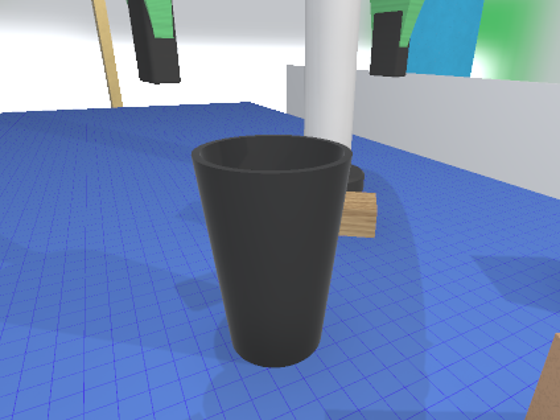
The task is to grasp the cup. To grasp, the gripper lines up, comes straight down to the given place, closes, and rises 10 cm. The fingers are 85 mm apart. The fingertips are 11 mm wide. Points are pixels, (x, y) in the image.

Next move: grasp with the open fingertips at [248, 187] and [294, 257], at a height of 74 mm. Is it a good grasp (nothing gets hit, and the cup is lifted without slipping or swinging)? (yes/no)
yes
